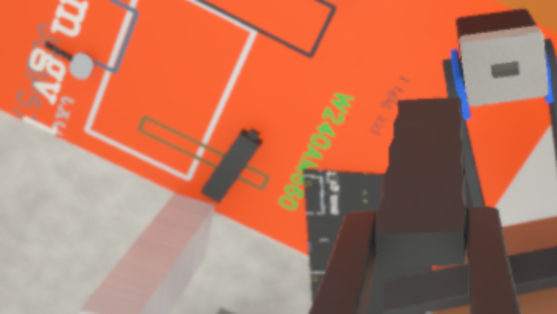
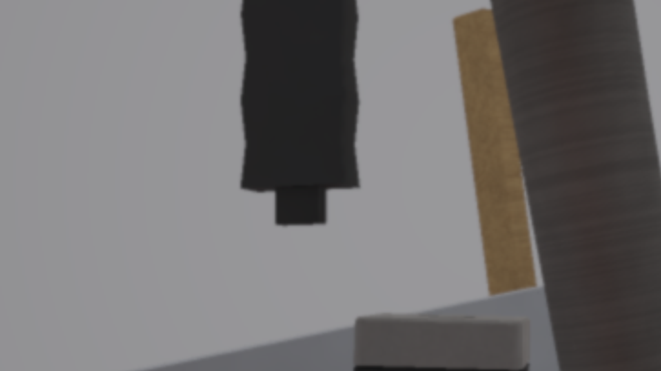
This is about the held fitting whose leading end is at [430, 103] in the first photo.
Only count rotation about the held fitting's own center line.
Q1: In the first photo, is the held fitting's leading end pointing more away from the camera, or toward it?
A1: away
